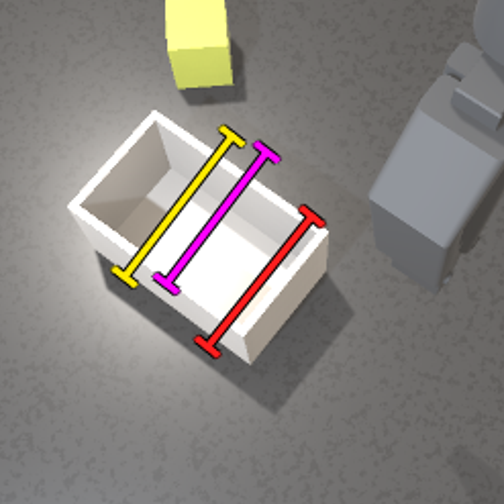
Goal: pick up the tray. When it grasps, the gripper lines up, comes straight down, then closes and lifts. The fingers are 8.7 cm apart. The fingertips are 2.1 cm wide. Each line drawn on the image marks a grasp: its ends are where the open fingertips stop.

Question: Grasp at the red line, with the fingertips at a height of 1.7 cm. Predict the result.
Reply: It's held firmly, and lifts cleanly.
